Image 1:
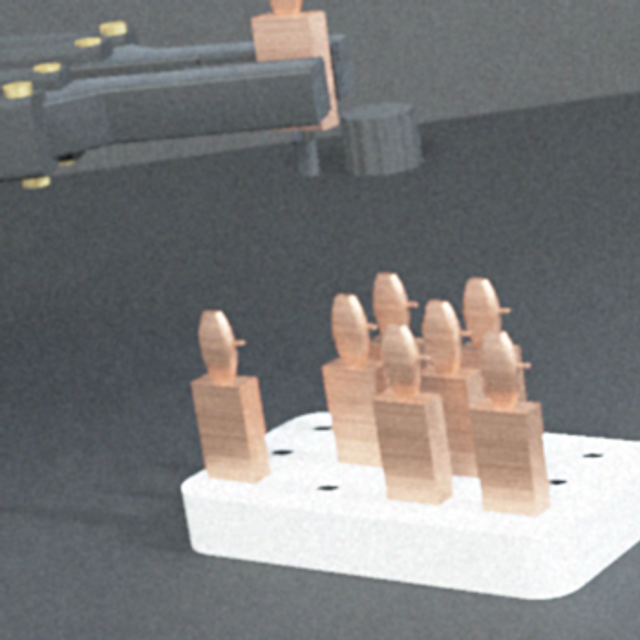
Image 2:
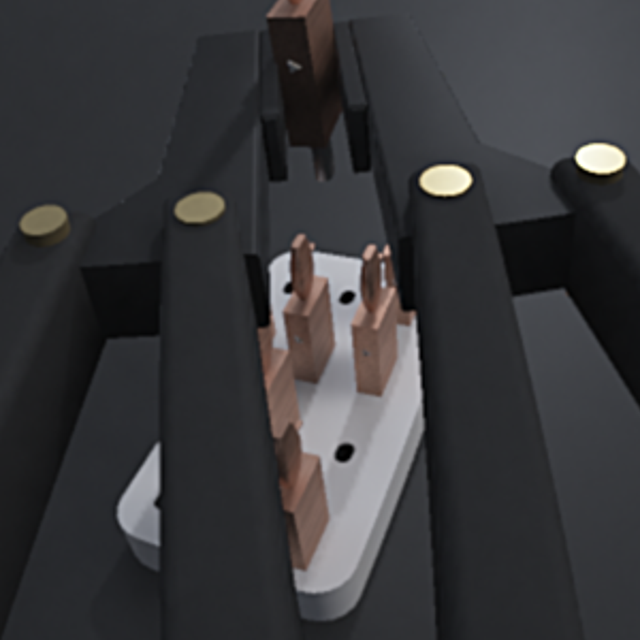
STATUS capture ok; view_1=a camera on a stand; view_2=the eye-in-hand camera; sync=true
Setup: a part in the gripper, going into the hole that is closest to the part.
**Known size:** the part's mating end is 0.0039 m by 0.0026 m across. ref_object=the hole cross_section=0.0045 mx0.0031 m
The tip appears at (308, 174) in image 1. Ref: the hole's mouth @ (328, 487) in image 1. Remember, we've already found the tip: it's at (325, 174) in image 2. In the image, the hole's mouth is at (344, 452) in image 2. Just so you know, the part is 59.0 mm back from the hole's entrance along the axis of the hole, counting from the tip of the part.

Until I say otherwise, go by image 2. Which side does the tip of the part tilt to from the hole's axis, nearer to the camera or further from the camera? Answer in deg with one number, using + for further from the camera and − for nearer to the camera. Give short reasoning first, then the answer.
If it were straight, the part would be seen about 56° from end-on
It's seen about 56° from end-on
Its top leans 56 - 56 = 0°
Final answer: 0
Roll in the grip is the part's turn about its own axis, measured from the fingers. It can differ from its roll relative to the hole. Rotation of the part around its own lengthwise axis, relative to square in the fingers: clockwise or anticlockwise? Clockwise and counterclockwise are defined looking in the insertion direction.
Clockwise
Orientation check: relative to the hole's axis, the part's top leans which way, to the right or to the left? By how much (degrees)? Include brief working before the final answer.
Tip at (325, 174)
20 mm back along its center line: (306, 51)
If it were straight, that would be at (312, 51)
The difference has a component of 6.5 px to the left
At about 7.48 px/mm, that's 6.5 / 7.48 = 0.9 mm
Its top leans asin(0.9 / 20) = 3° that way, so its tip points to the right
Final answer: Left, 3 degrees
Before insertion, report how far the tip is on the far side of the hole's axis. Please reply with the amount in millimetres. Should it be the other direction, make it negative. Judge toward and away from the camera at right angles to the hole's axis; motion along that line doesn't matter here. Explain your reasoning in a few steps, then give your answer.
Image 2: tip at (325, 174), hole at (344, 452)
Image 1: tip at (308, 174), hole at (328, 487)
Let g be the gap along the axis, d the offset away from image 2's camera, and s the offset to the right in image 2
s ≈ 1.9 mm
In image 2 it looks 39.8 mm out along the axis: 0.6 g + 0.8 d - 0.01 s = 39.8
In image 1 it looks 54.2 mm out along the axis: 0.94 g - 0.09 d - 0.34 s = 54.2
Solving: g = 58.9 mm, d = 5.6 mm
Final answer: 5.6
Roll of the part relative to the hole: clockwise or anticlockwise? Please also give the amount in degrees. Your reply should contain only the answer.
Anticlockwise, 6 degrees
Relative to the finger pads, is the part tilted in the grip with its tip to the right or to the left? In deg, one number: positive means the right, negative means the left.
3
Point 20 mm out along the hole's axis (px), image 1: (312, 385)
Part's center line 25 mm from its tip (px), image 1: (289, 30)
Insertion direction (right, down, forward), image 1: [0.11, 0.93, 0.34]
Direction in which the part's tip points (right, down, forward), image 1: [0.09, 0.95, 0.30]
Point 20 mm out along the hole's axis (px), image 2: (336, 383)
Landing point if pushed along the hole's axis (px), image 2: (352, 428)
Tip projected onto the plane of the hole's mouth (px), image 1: (356, 489)
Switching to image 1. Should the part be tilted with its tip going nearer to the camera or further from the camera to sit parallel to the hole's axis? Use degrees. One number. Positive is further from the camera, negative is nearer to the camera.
2
